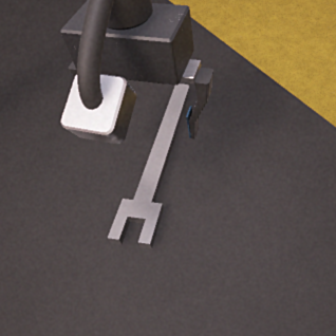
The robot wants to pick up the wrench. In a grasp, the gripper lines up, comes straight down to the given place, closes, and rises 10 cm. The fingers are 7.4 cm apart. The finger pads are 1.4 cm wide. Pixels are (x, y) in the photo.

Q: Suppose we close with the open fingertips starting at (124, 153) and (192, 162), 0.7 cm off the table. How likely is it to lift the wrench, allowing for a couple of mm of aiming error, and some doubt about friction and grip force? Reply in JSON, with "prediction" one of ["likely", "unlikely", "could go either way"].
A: {"prediction": "likely"}
